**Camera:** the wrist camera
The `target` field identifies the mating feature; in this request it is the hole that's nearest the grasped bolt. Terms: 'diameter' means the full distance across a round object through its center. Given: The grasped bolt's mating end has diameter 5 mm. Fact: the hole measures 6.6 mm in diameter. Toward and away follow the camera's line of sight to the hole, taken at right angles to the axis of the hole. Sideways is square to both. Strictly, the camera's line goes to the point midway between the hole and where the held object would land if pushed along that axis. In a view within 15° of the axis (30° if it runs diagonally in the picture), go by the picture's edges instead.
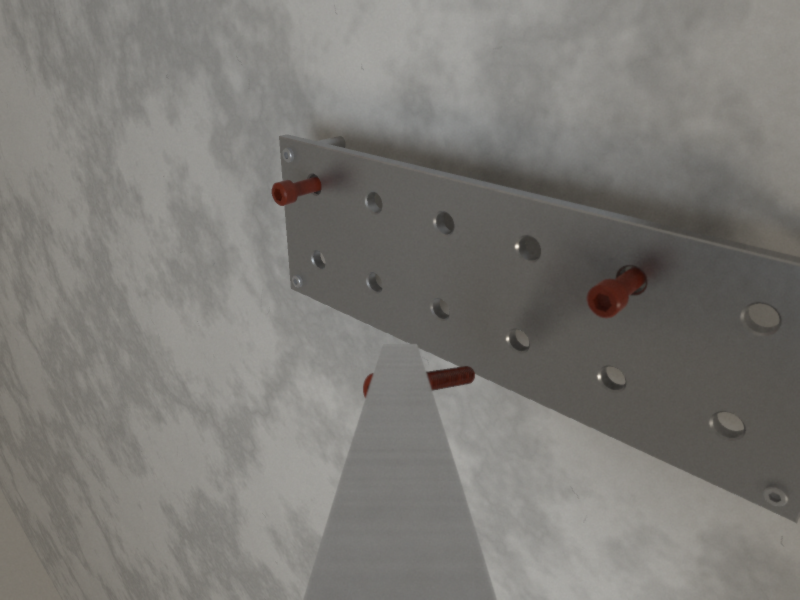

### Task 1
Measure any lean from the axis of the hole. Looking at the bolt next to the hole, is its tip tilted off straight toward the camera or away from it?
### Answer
Its tip is tilted off away from the camera.
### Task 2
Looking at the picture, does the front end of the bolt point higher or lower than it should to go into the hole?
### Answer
lower
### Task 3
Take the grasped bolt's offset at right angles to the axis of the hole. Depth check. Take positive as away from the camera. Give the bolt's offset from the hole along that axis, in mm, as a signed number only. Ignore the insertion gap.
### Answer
+8.2
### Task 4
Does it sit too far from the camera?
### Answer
Yes.
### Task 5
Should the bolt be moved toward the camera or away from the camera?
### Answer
toward the camera
